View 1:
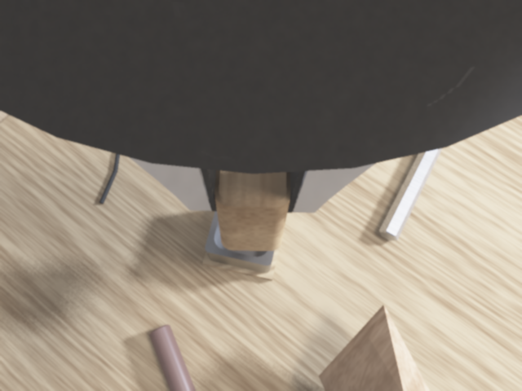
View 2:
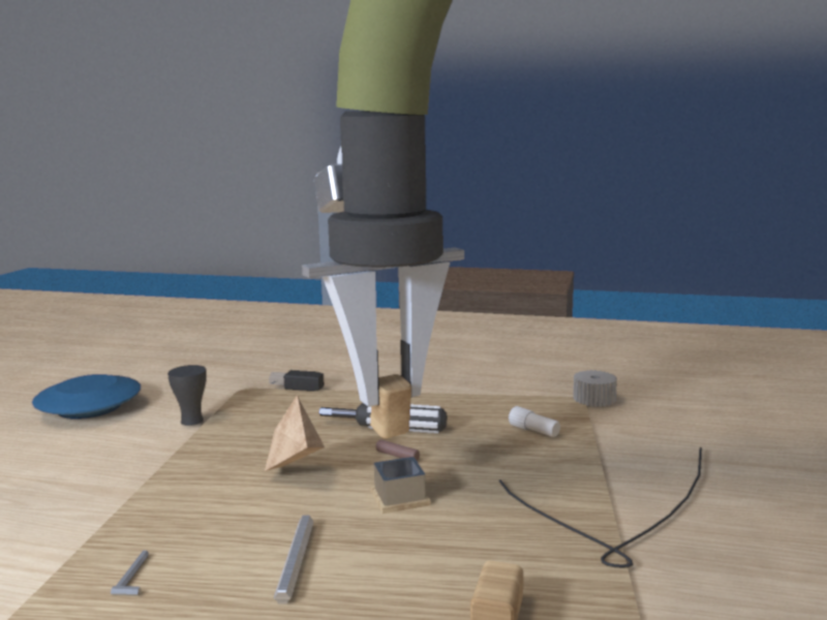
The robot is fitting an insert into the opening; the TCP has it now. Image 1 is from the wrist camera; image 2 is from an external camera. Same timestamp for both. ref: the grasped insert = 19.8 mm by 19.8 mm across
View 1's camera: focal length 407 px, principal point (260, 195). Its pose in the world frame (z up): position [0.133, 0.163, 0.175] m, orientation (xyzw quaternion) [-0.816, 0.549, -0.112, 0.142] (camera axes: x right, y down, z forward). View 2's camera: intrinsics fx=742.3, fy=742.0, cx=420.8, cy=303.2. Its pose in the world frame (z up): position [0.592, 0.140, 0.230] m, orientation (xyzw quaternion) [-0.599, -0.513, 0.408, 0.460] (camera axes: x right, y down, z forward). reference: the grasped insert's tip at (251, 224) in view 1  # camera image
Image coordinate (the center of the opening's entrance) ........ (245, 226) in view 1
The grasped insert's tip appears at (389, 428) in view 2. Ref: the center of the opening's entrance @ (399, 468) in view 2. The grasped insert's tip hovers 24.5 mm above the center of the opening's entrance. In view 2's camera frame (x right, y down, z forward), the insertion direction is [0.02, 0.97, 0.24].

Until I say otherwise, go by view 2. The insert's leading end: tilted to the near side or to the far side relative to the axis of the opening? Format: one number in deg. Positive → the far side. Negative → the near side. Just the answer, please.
8

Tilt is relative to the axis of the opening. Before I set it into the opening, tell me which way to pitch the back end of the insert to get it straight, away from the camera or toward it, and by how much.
Away from the camera by 8°

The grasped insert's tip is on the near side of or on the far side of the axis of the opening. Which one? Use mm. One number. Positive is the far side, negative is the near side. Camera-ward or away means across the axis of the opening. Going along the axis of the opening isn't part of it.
4.5

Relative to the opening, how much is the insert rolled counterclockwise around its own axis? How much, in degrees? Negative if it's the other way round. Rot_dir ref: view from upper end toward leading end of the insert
12

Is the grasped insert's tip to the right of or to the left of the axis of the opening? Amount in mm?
Left, 5.1 mm

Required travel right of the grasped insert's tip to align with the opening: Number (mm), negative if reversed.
5.1
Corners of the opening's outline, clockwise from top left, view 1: (225, 195), (278, 207), (266, 259), (211, 246)
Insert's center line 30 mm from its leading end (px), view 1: (253, 176)
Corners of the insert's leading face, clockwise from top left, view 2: (370, 425), (395, 419), (408, 432), (383, 439)
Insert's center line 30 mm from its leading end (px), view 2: (391, 385)
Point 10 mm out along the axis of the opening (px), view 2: (398, 453)
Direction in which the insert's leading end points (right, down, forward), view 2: [-0.05, 0.93, 0.37]
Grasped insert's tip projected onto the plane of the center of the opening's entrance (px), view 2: (390, 465)
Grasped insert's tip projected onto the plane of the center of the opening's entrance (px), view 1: (251, 242)
